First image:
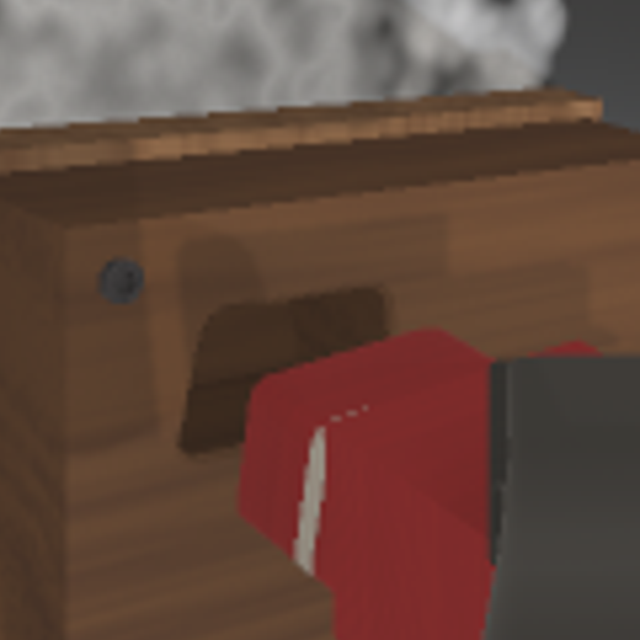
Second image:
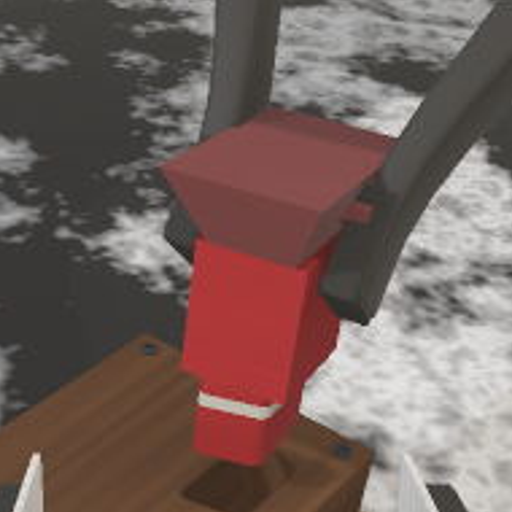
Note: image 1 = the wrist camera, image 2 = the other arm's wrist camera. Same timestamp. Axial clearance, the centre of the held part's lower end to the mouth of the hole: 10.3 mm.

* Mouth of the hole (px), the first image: (299, 368)
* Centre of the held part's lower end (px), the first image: (350, 413)
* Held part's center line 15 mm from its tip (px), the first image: (436, 473)
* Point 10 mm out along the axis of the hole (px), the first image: (360, 397)
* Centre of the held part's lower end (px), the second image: (248, 433)
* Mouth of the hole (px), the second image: (244, 475)
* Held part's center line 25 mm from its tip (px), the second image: (265, 330)
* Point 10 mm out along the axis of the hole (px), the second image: (249, 440)
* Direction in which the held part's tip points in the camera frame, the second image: [-0.11, 0.85, 0.52]
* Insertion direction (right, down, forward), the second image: [-0.09, 0.78, 0.62]
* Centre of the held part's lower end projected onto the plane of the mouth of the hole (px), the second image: (242, 469)
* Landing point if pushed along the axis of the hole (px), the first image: (287, 383)
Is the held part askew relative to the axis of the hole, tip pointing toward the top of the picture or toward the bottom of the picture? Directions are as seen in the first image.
Up
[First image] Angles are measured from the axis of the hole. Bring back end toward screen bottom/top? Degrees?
Toward screen top, 6°
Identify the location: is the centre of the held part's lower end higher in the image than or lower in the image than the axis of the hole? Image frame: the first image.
Lower
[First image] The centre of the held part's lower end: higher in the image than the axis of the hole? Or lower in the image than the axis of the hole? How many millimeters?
1.9 mm lower
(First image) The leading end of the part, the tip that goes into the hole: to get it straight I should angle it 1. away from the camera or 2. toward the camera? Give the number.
2
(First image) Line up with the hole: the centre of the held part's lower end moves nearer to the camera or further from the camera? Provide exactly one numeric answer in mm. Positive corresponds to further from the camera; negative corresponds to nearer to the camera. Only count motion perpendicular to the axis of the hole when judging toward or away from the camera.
+0.6
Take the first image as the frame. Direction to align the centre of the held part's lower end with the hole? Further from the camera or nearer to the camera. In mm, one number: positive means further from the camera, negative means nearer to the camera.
+0.6
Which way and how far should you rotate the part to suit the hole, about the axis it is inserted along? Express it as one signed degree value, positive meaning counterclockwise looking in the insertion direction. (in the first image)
-9°
